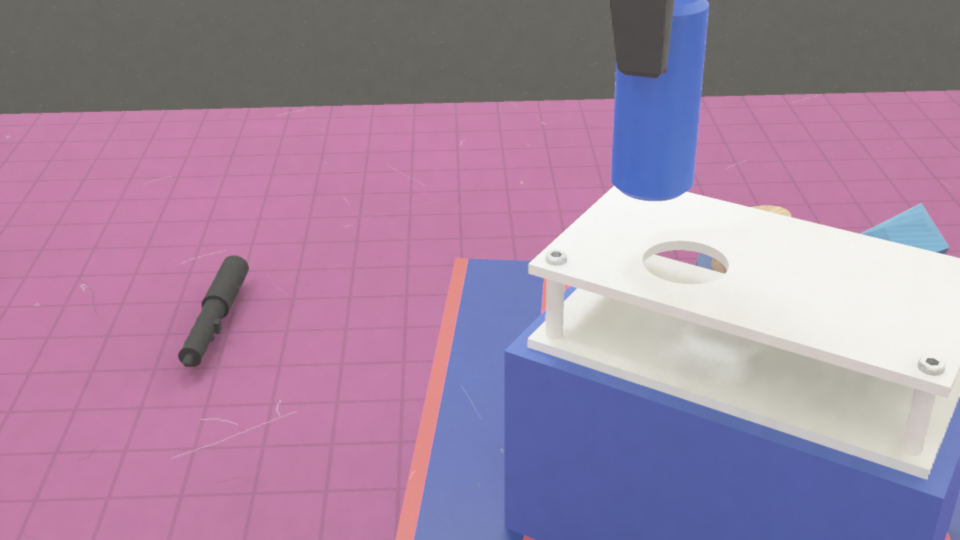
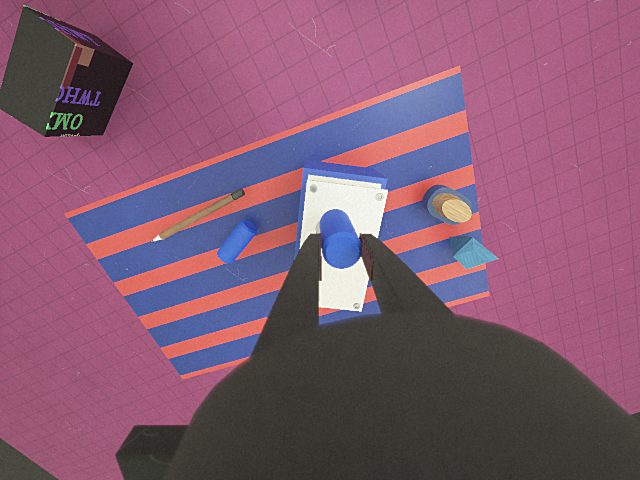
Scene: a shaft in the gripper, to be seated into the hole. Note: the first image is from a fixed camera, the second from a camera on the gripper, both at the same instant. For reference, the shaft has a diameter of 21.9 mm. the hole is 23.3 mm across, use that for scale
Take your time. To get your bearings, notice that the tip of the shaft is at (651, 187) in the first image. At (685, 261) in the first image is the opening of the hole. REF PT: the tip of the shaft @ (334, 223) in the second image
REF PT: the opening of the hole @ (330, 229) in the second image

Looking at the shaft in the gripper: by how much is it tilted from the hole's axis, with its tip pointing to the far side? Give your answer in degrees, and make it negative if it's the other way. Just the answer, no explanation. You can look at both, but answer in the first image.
-2
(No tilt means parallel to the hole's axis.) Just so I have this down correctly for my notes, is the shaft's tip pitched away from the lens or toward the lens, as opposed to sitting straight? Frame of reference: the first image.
Toward
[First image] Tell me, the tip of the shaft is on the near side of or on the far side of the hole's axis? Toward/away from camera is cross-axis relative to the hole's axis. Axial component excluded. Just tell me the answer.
Far side
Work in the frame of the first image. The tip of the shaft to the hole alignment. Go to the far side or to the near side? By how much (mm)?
Near side, 5.2 mm
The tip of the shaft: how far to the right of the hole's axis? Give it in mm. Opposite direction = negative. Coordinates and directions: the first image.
-10.7
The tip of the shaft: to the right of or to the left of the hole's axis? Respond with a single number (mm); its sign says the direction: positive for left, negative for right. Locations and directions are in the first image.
10.7
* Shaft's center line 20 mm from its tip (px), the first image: (656, 116)
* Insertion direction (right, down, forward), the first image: [0.01, 0.86, 0.52]
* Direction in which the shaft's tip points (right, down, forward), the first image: [0.01, 0.87, 0.49]
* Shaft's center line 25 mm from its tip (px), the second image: (338, 235)
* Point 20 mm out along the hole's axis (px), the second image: (331, 238)
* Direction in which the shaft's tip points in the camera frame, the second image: [-0.03, -0.36, 0.93]
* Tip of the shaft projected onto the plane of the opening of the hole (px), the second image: (333, 215)
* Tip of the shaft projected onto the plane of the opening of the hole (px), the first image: (646, 249)
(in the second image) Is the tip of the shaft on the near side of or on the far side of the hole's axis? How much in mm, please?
Near side, 11.1 mm
